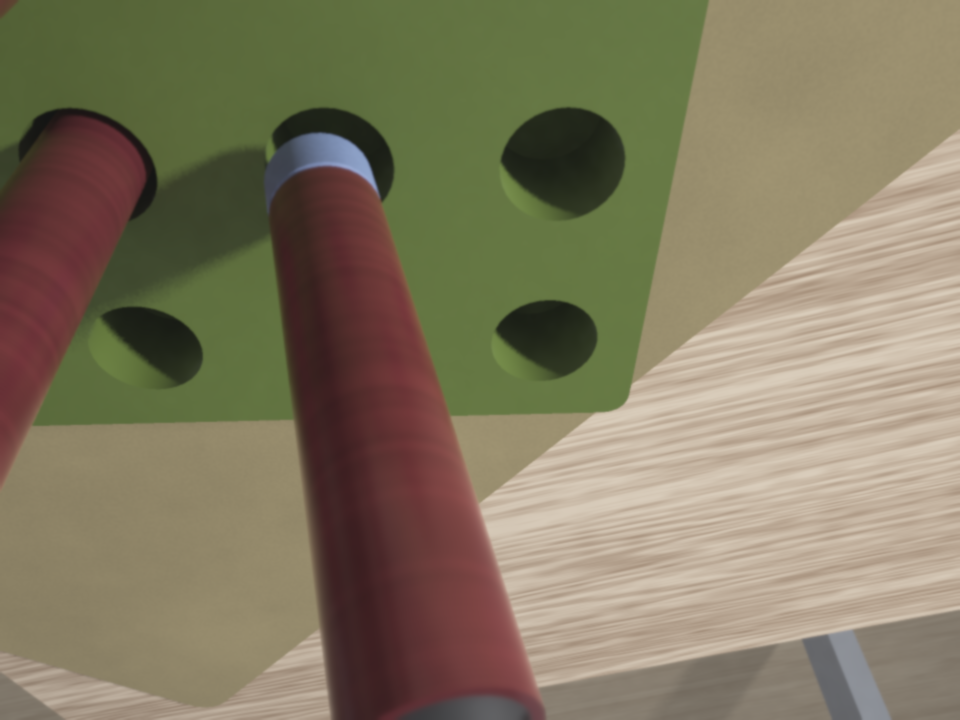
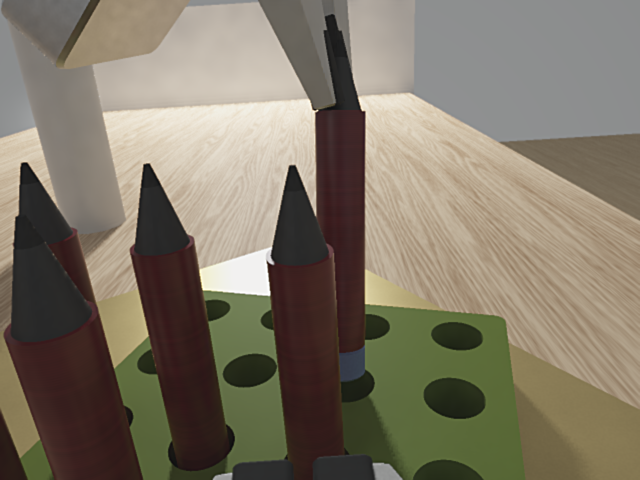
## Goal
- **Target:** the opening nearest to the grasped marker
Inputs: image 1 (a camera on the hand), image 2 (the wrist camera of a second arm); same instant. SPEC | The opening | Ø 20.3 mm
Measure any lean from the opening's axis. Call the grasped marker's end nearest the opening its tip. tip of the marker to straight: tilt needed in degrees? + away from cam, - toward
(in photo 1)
-3.1°
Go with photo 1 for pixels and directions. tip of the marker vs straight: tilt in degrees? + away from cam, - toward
+3.1°
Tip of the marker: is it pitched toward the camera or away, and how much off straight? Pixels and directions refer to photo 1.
Away, 3.1°
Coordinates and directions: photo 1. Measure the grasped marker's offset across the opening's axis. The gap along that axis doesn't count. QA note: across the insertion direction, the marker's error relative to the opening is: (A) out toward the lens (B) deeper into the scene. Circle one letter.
A
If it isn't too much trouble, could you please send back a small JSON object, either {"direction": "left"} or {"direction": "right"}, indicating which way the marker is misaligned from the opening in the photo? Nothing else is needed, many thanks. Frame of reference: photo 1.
{"direction": "left"}
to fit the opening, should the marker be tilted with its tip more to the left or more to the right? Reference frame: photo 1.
right
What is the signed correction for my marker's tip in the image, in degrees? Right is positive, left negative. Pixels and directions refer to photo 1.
10.5°
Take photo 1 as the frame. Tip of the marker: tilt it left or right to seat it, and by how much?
Right by 10.5°
